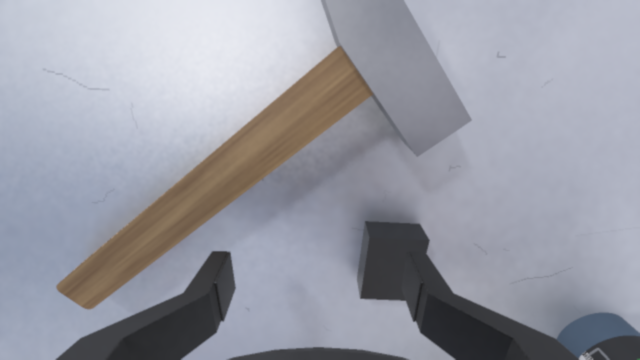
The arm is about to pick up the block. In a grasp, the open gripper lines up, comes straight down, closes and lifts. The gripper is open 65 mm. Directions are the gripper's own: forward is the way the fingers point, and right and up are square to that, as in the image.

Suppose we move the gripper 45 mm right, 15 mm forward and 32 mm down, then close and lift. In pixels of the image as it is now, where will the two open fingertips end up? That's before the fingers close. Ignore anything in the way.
[344, 301] and [481, 301]

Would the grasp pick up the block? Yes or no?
No
